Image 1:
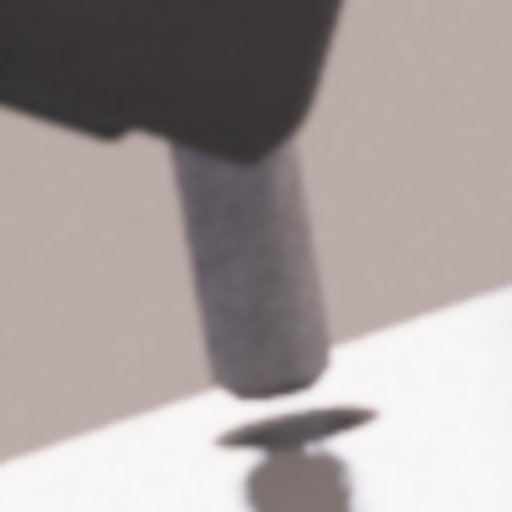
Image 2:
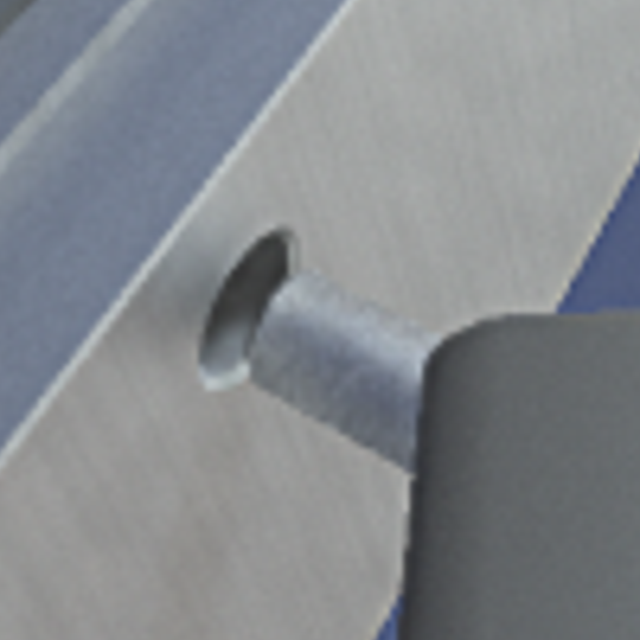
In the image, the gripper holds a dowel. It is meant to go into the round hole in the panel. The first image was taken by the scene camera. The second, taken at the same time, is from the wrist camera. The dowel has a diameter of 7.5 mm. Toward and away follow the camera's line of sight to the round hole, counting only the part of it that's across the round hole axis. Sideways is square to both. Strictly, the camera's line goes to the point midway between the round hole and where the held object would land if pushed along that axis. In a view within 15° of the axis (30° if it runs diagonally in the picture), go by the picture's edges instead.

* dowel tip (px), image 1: x=276, y=392
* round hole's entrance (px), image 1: x=296, y=427
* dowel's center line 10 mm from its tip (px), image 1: x=247, y=228
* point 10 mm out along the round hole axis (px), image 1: x=266, y=264
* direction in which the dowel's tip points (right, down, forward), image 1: [0.16, 0.93, 0.33]
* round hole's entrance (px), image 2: x=252, y=308
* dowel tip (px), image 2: x=272, y=320
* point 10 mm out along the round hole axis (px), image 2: x=372, y=371
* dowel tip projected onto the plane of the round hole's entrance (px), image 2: x=246, y=307
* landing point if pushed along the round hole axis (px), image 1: x=282, y=428
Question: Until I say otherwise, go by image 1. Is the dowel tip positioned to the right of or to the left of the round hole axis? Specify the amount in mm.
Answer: left, 0.8 mm
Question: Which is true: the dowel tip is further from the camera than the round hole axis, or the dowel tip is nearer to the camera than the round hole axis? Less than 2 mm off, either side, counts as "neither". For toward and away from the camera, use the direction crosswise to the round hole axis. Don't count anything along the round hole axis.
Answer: neither
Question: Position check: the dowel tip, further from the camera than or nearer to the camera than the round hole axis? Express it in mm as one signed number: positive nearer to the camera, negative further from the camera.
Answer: -0.4
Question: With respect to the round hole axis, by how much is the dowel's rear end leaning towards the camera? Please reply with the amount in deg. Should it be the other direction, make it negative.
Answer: 1
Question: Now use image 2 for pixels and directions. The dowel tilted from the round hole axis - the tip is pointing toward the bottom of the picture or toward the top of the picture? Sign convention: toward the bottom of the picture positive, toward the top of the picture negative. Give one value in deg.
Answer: 0
